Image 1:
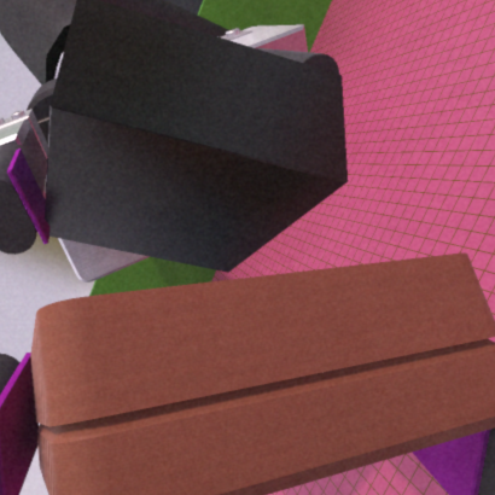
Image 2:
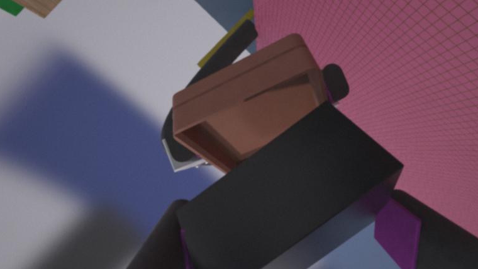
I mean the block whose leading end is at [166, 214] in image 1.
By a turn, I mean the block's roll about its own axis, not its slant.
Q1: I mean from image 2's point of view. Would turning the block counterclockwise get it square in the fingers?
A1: no
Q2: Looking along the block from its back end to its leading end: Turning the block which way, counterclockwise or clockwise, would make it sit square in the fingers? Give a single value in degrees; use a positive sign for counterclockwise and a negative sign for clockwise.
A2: -23
